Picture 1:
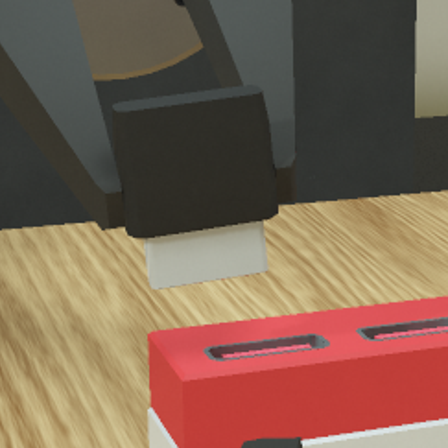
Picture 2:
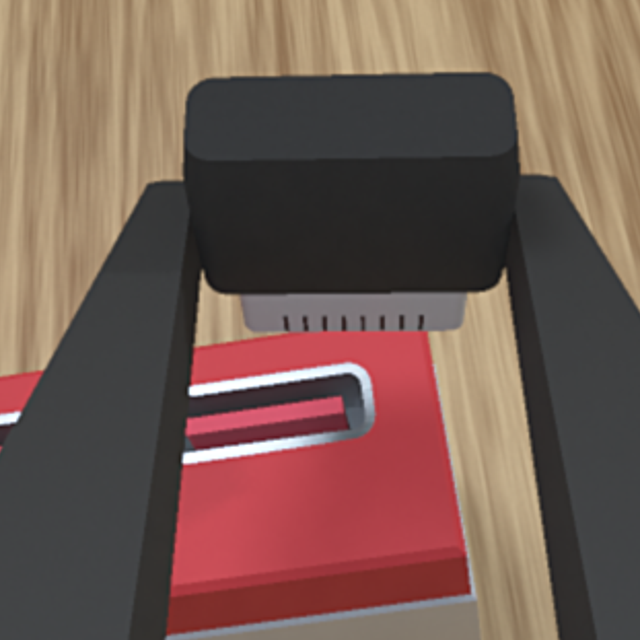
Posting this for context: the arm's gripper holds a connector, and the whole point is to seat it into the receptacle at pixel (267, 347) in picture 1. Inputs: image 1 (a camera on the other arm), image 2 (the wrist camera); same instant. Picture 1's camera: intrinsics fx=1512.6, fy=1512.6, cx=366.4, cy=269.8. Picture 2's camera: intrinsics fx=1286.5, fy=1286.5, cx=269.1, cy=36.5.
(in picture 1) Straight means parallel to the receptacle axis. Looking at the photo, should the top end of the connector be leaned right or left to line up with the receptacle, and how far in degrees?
Right, 5°
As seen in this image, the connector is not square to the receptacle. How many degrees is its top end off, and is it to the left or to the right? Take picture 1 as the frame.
5 degrees, to the left
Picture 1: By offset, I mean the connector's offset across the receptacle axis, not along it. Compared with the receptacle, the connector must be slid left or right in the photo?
Right
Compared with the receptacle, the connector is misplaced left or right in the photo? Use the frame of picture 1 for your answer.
Left
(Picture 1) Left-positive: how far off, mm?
11.3 mm
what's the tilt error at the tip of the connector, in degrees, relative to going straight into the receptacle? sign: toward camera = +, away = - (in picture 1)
-2°
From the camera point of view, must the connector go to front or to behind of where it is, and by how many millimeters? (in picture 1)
To behind, 6.8 mm
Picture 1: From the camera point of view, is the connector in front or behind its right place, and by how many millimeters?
In front, 6.8 mm
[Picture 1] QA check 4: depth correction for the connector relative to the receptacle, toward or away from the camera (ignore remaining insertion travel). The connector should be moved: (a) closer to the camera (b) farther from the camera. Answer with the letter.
b
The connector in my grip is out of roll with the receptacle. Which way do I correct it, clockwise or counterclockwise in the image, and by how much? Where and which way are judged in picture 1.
Counterclockwise, by 6°.
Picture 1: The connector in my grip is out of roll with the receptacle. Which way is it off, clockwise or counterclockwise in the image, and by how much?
Clockwise, by 6°.
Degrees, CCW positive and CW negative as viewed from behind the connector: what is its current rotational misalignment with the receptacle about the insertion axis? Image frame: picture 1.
-6°
